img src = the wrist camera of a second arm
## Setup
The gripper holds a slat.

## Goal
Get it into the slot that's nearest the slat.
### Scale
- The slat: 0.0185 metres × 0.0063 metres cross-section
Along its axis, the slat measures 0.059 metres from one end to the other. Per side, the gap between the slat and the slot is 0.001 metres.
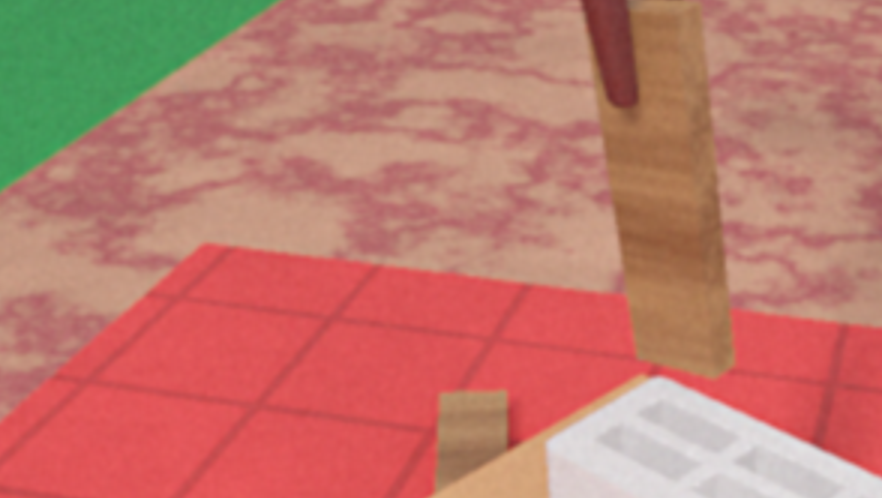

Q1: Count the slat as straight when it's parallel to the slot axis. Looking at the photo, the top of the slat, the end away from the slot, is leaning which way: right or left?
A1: left
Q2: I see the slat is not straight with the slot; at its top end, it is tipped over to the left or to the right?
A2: It is tipped to the left.
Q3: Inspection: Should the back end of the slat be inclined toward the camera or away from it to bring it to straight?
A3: The back end should be inclined 3° toward the camera.
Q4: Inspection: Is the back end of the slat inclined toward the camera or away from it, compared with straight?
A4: The back end is inclined 3° away from the camera.
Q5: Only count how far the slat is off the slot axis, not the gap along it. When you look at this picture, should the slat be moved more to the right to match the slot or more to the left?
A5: right
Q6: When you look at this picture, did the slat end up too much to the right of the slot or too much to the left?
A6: left
